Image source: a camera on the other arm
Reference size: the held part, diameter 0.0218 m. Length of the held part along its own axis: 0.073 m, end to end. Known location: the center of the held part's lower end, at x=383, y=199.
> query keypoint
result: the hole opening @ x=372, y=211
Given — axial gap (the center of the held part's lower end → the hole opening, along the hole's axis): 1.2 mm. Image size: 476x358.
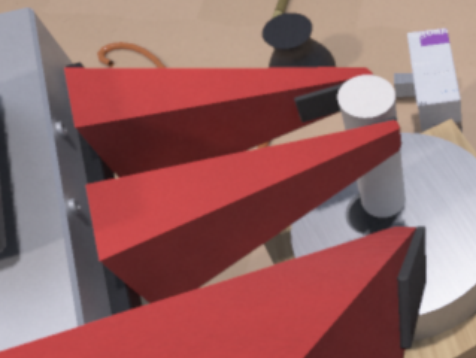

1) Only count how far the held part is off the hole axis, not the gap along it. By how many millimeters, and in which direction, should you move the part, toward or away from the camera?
4.1 mm toward the camera
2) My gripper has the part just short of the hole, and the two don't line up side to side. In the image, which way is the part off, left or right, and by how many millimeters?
Right, 7.4 mm
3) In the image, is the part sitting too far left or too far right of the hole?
Right
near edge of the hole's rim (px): x=378, y=231
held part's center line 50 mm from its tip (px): x=373, y=134
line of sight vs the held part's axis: 34°
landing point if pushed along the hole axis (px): x=384, y=201
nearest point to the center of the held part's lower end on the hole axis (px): x=371, y=210
